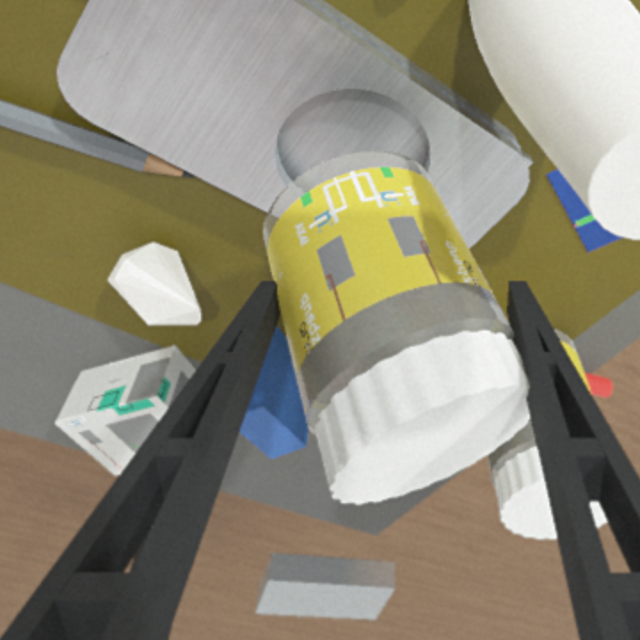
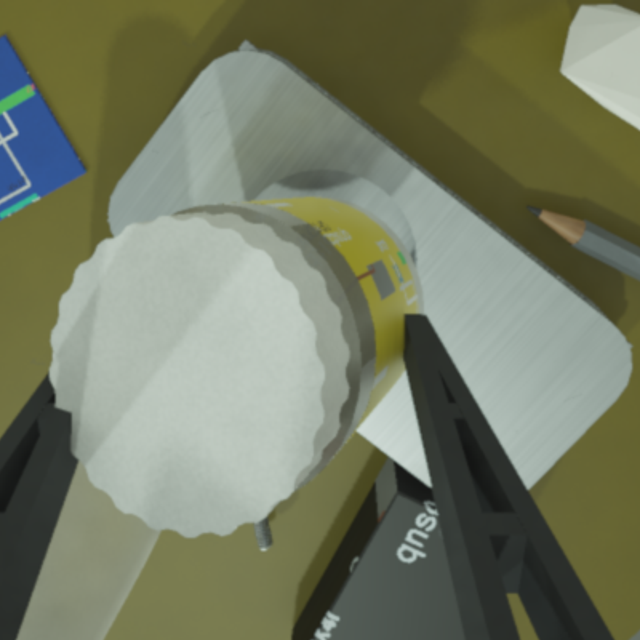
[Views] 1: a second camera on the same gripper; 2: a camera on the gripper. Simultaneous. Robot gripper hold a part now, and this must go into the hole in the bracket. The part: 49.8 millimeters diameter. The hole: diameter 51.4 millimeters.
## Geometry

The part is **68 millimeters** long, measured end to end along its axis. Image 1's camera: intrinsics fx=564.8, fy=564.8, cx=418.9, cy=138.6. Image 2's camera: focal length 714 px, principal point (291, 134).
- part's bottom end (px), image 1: (349, 210)
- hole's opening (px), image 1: (353, 158)
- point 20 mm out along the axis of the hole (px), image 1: (351, 194)
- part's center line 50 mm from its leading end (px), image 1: (411, 370)
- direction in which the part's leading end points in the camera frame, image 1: [-0.36, -0.65, 0.67]
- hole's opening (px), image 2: (323, 260)
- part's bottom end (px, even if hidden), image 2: (321, 300)
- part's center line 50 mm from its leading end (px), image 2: (228, 347)
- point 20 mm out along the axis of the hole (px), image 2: (322, 286)
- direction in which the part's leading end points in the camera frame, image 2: [0.36, 0.05, 0.93]
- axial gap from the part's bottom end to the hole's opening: 28.0 mm
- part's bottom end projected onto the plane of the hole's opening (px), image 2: (324, 261)
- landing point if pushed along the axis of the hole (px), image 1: (353, 157)
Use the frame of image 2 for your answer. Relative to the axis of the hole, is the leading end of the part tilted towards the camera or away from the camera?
away
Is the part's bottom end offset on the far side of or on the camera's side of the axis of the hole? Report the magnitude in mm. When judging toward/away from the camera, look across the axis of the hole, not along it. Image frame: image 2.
far side, 0.3 mm
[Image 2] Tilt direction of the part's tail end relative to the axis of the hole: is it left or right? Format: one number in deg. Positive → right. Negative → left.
-18.2
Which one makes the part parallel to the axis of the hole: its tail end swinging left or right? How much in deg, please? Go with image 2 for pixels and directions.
right, 18.2 degrees
